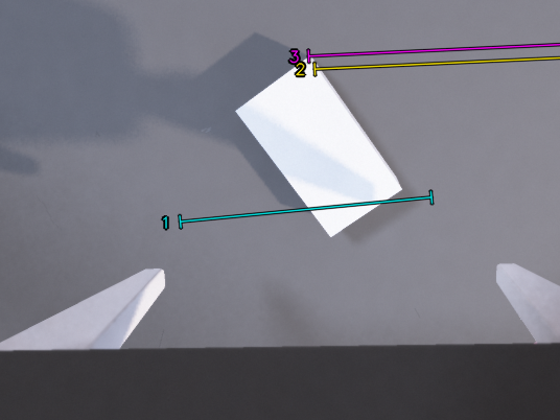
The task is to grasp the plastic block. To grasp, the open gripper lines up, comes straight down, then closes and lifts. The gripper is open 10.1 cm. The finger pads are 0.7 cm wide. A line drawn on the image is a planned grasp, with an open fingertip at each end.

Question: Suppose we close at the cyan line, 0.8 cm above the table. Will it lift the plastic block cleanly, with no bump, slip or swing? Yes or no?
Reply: No
